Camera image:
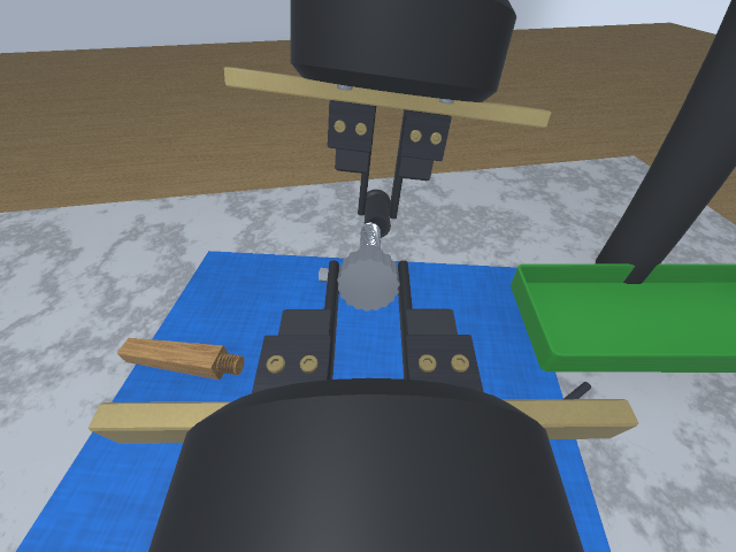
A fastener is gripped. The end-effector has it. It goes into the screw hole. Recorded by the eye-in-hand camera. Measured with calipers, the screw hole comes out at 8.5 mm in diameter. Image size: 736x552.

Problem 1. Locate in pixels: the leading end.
[370, 231]

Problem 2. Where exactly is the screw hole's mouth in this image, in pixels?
[377, 226]

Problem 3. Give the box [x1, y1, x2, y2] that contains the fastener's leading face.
[361, 222, 380, 239]

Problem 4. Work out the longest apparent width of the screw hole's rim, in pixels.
20

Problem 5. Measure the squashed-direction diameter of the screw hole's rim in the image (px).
18

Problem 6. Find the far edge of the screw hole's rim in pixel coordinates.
[377, 235]

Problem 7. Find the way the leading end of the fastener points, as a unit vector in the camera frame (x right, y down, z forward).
[0.00, -0.53, 0.85]

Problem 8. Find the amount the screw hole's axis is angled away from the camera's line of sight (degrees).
23.5

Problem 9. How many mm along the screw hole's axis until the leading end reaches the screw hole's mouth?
5.2 mm

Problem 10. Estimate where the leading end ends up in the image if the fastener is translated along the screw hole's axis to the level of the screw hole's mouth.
[370, 225]

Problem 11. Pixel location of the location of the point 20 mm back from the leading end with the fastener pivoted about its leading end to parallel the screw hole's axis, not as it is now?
[370, 254]

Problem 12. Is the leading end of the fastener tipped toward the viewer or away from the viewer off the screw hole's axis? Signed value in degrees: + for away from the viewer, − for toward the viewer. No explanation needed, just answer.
-0.7

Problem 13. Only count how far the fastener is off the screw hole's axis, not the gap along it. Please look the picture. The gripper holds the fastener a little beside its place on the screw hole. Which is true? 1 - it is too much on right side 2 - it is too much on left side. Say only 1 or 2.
2
